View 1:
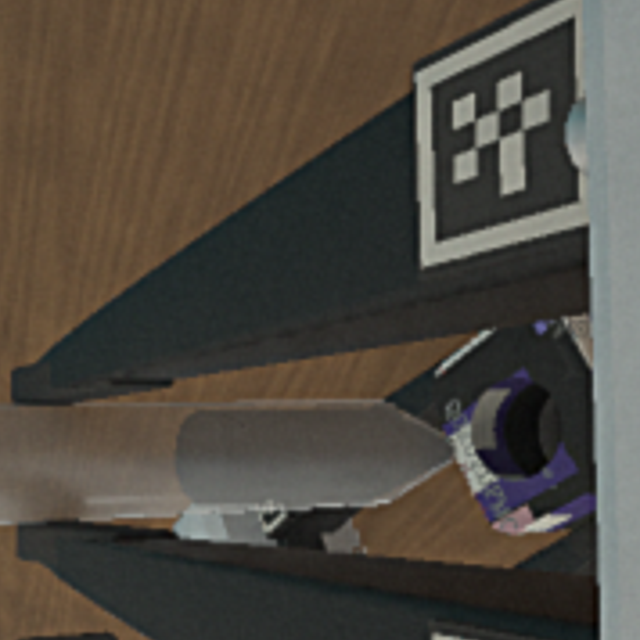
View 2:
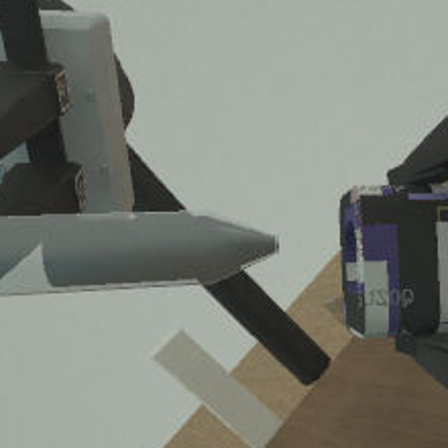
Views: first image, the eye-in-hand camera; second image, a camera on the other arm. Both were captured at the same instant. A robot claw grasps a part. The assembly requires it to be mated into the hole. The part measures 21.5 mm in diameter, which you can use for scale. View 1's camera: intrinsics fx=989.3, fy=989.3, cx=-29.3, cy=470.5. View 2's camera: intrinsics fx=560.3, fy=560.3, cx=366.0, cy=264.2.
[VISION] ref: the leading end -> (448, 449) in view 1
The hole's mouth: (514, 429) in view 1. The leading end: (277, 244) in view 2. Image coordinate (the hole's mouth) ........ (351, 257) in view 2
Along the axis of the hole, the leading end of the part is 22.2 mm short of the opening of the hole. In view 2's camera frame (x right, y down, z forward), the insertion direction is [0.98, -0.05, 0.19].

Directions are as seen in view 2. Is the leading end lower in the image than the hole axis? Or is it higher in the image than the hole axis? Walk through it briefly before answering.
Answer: Leading end at (277, 244), hole at (351, 257)
Gap along the axis ≈ 22.2 mm
Pushed straight in, it lands at (350, 241)
Its miss has a component of 16.0 px toward the top of the picture
Scale that way ≈ 3.24 px/mm
Offset = 16.0 / 3.24 = 4.9 mm
Answer: Higher
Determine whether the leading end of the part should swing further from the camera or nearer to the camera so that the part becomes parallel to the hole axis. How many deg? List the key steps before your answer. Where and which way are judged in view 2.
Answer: If it were straight, the part would be seen about 88° from end-on
It's seen about 85° from end-on
Its rear end leans 88 - 85 = 3° nearer to the camera, so its leading end points further from the camera
Answer: 3 degrees nearer
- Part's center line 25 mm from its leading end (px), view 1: (353, 453)
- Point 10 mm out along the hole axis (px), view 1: (481, 429)
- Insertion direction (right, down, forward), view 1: [0.93, -0.02, 0.37]
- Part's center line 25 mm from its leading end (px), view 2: (190, 248)
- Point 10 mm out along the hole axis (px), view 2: (318, 258)
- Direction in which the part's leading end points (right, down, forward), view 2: [0.97, -0.05, 0.23]
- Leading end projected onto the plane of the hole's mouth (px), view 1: (523, 448)
